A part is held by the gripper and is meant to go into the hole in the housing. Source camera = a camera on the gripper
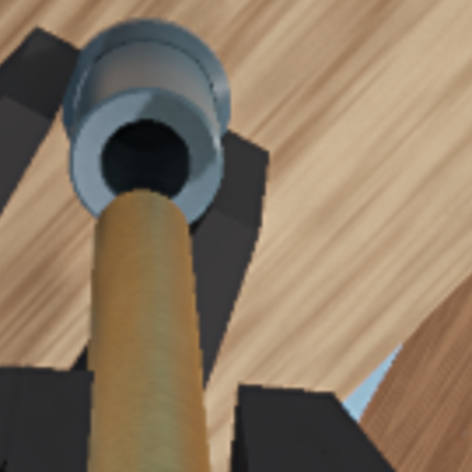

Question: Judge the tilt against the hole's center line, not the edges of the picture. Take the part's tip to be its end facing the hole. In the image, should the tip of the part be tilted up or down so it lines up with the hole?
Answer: down

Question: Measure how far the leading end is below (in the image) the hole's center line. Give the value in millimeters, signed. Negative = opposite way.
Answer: +2.4

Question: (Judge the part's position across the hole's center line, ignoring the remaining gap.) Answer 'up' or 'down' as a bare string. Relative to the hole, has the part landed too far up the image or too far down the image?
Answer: down

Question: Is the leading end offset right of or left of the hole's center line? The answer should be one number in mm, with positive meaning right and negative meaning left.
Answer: -0.2

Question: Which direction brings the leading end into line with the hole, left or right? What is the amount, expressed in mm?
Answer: 0.2 mm right

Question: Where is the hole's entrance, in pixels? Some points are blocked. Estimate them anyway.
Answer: (145,163)

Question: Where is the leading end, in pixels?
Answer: (141,235)

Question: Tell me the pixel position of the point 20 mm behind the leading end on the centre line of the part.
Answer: (143,354)

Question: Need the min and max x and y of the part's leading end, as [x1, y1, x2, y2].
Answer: [93, 190, 189, 280]

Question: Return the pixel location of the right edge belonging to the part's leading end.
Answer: (189,236)

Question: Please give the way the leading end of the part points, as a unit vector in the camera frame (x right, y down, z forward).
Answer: [0.06, -0.30, 0.95]

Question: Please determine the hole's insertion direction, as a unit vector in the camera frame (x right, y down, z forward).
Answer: [0.07, -0.22, 0.97]

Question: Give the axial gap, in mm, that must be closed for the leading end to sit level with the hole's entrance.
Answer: Hard to tell when looking along the axis: roughly 3 to 18 mm. A look from the side would settle it.

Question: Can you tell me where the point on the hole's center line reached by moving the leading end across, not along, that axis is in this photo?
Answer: (144,203)

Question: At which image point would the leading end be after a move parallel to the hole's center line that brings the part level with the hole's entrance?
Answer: (141,194)

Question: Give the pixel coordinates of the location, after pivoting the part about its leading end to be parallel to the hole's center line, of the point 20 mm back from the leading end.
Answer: (140,331)
